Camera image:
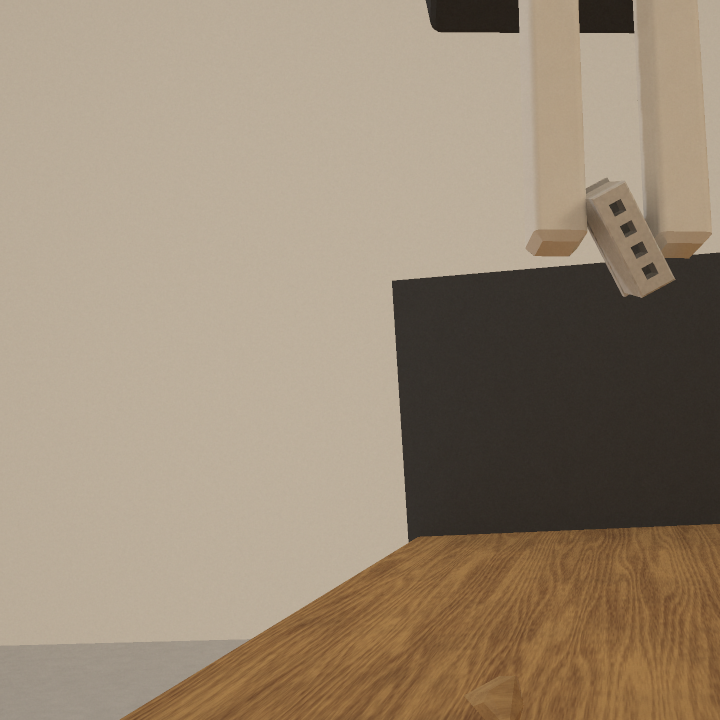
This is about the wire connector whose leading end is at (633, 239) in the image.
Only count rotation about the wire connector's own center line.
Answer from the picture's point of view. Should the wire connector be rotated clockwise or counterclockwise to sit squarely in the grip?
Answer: clockwise
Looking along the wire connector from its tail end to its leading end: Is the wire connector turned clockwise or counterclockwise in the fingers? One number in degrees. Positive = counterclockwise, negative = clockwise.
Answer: -29
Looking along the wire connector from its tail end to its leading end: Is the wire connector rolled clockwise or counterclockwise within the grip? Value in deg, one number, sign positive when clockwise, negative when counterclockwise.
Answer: 29
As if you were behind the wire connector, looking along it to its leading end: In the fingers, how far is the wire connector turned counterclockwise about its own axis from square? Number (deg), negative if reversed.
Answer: -29
